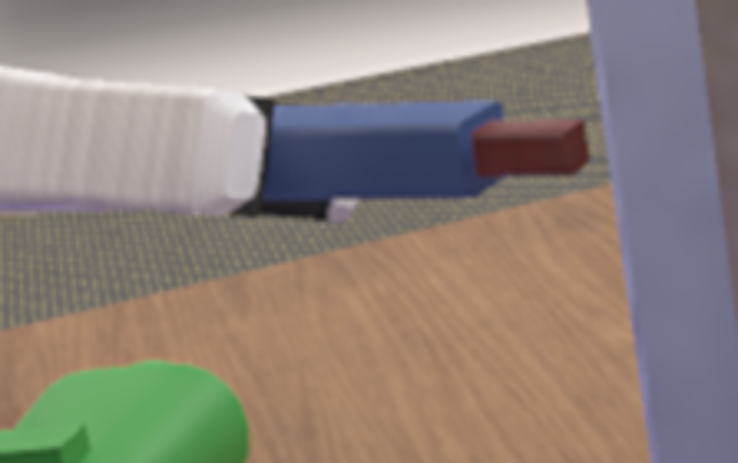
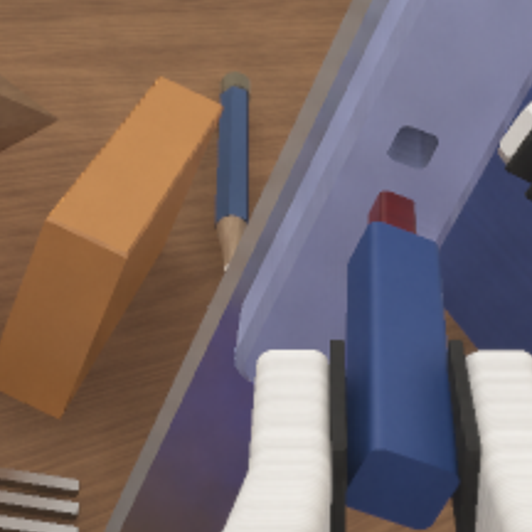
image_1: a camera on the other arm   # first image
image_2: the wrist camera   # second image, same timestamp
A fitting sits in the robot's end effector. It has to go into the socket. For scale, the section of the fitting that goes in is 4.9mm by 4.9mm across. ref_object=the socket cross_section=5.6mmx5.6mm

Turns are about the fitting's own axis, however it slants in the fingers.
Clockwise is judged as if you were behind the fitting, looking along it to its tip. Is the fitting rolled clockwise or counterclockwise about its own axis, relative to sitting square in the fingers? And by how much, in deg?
clockwise, 22°

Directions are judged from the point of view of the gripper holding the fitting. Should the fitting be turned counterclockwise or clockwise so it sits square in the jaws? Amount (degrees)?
counterclockwise, 22°

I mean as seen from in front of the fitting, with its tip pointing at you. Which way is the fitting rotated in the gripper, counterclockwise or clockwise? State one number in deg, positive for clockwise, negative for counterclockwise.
-22
